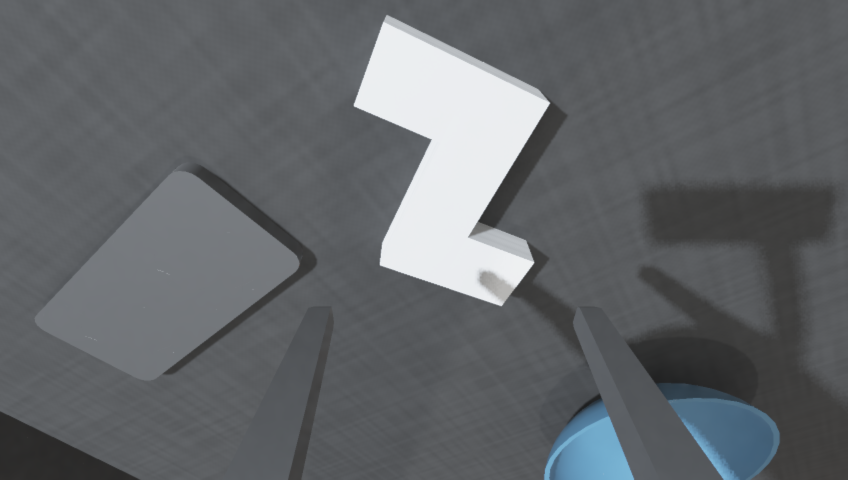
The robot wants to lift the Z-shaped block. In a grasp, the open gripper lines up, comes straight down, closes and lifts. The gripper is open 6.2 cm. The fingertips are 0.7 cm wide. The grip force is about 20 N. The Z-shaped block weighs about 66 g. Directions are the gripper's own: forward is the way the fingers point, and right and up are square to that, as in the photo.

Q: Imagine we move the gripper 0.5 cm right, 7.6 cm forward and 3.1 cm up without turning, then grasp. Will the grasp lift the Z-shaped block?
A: No
